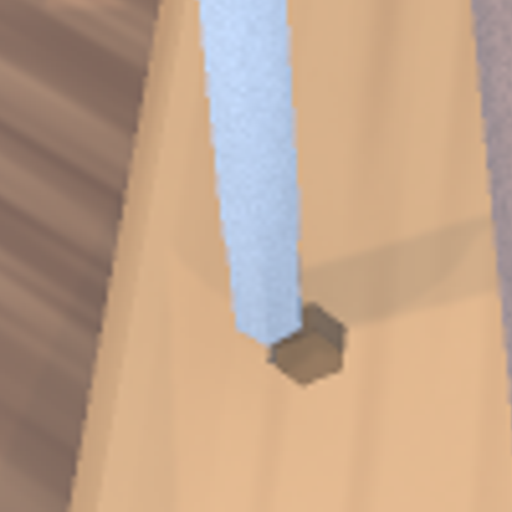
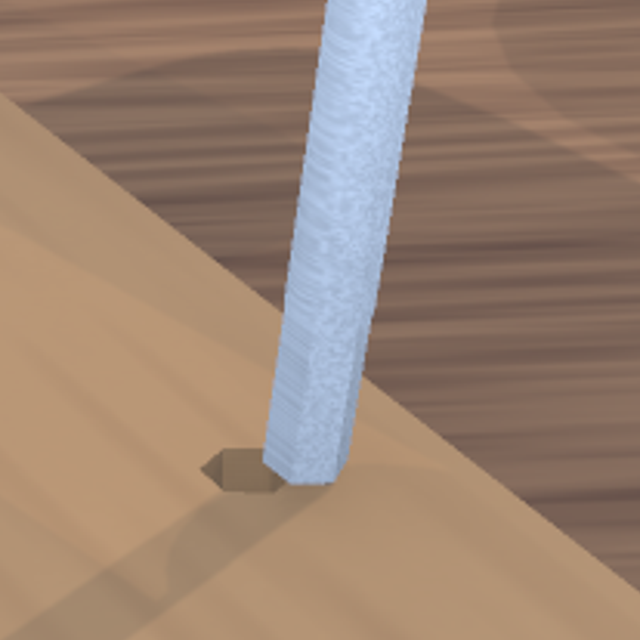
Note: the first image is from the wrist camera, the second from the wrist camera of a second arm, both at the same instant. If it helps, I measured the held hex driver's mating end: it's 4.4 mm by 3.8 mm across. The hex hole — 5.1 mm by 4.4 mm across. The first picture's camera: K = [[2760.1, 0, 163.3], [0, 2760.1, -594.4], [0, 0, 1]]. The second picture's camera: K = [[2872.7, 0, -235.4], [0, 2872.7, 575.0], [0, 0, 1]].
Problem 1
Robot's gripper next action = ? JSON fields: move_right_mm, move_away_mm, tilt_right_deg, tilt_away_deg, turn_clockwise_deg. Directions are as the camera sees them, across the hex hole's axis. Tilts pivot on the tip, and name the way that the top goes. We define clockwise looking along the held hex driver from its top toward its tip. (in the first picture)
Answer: {"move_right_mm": 2.0, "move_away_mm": -2.0, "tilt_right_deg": -2, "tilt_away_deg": -7, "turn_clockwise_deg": 9}
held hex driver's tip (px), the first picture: [268, 313]
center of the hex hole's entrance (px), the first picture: [307, 343]
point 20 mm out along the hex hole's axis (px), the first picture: [290, 213]
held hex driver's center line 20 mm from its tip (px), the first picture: [253, 136]
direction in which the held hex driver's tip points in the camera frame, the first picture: [0.07, 0.71, 0.70]
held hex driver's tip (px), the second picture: [304, 464]
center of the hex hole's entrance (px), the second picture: [248, 470]
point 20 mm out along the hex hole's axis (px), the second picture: [266, 115]
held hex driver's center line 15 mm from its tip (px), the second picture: [342, 219]
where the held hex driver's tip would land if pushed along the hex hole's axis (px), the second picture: [304, 471]
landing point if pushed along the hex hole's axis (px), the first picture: [268, 315]
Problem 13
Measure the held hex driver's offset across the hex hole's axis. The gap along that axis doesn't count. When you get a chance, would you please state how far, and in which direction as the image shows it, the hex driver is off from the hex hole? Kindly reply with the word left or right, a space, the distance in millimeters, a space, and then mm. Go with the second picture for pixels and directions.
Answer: right 2.8 mm
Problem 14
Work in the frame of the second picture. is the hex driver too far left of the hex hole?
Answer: no
